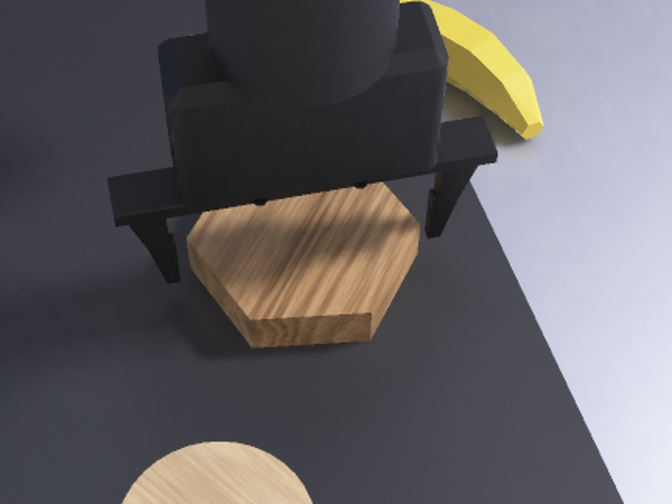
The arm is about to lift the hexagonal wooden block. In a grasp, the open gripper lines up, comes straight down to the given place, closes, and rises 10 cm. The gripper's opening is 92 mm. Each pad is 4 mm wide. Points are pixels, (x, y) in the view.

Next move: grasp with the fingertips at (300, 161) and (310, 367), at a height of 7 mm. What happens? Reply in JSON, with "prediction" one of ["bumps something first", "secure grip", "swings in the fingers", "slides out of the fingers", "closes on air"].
{"prediction": "secure grip"}
